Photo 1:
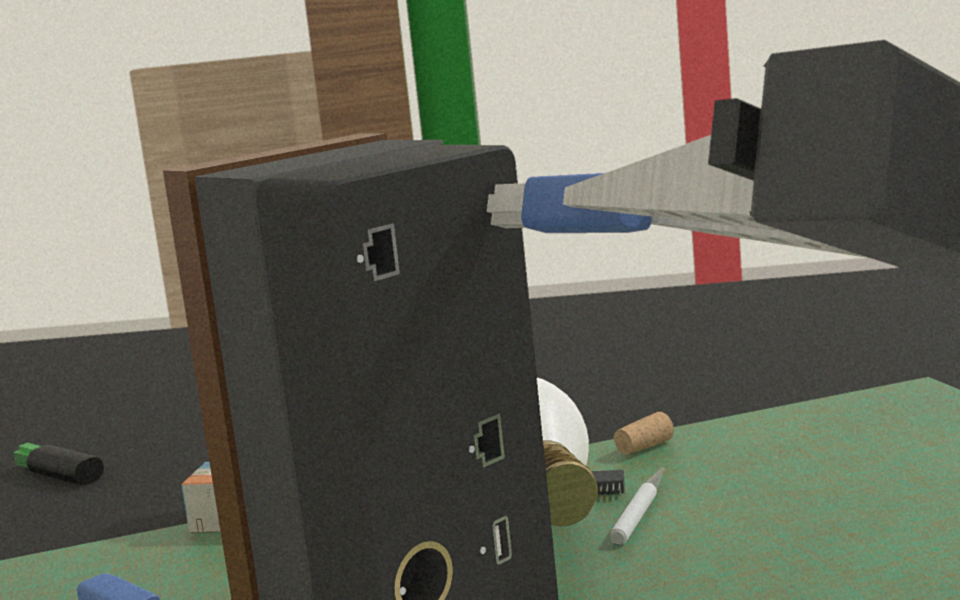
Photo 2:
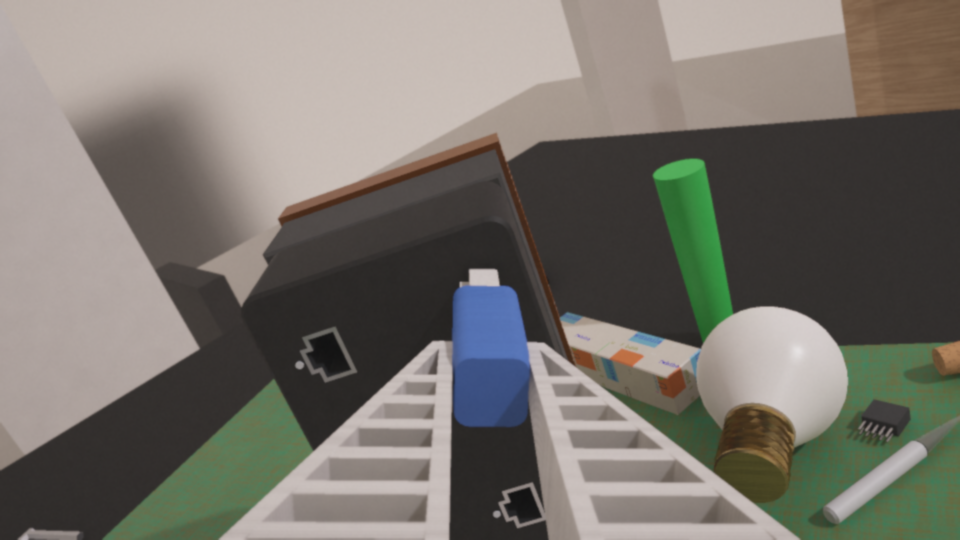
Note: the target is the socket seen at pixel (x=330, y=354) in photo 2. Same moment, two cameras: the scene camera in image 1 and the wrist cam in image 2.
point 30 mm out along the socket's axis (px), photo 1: (460, 259)
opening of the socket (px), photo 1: (383, 252)
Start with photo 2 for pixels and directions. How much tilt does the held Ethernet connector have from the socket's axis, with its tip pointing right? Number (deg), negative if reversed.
+0.5
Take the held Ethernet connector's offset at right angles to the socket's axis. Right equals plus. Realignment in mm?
-35.1 mm
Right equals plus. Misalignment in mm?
35.1 mm
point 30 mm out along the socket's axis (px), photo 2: (306, 423)
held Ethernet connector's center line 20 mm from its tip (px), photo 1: (551, 205)
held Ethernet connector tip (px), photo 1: (500, 206)
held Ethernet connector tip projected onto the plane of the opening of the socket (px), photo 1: (494, 206)
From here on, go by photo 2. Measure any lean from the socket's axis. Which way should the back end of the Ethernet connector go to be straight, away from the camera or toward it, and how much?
Away from the camera, 3.5 degrees.
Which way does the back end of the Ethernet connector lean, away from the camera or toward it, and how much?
Toward the camera, 3.5 degrees.
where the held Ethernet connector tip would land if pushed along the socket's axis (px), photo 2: (482, 287)
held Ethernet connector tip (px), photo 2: (482, 291)
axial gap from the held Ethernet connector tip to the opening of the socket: 2.6 mm
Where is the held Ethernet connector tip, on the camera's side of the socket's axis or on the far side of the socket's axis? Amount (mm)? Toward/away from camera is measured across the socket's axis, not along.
camera's side, 25.2 mm
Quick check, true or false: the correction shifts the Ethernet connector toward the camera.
False
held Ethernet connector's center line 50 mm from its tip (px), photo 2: (491, 392)
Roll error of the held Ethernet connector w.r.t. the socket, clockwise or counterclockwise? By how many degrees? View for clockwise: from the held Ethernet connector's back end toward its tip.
clockwise, 20.9°
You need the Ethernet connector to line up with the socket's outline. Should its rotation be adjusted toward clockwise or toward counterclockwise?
It should be adjusted toward counterclockwise.
